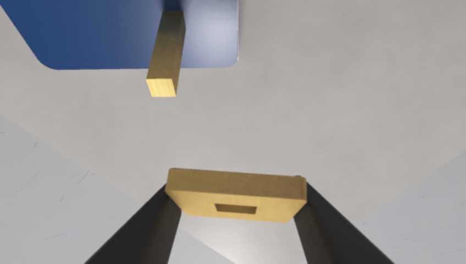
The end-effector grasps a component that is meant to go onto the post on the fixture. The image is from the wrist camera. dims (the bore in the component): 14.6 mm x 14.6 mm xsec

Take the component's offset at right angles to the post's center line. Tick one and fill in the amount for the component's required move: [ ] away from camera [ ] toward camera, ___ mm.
Toward camera, 13.9 mm
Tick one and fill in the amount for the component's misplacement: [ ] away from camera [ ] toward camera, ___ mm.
Away from camera, 13.9 mm
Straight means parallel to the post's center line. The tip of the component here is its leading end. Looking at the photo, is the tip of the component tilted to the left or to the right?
To the right.
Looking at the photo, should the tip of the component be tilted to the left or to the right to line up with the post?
To the left.
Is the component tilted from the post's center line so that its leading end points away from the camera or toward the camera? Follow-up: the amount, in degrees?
toward, 12°
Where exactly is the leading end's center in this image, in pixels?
[237, 189]
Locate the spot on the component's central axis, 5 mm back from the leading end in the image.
[236, 203]
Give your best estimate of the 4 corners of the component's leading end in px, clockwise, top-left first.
[167, 167], [307, 176], [287, 206], [189, 198]
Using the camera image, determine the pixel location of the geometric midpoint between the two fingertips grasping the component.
[236, 194]
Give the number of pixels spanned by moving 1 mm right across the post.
2.6
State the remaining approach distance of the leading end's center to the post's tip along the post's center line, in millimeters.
34.5 mm
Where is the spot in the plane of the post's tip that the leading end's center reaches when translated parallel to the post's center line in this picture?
[236, 117]
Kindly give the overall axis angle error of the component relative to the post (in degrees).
12°
